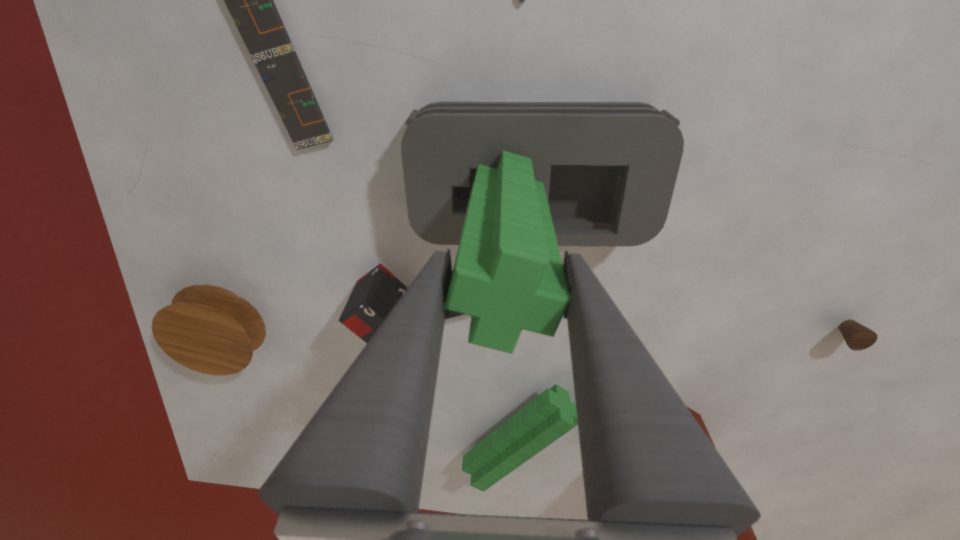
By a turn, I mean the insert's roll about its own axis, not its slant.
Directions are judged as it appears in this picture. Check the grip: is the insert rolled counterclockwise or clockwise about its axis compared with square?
Clockwise
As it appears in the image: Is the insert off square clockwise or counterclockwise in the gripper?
Clockwise
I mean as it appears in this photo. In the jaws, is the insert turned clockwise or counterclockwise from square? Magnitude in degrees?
Clockwise, 16.1°
